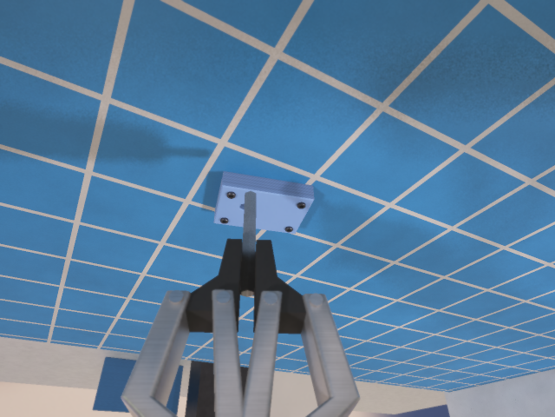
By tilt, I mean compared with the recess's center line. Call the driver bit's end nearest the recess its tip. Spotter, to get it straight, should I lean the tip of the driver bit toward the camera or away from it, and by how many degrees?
Toward the camera, 5.4°
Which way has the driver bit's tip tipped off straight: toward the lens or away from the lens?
Away from the lens, by 5.4°.
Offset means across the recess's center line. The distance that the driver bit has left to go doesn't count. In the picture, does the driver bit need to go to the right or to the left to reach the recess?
It needs to go to the left.
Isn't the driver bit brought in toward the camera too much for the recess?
Yes
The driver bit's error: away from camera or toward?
Toward the camera.
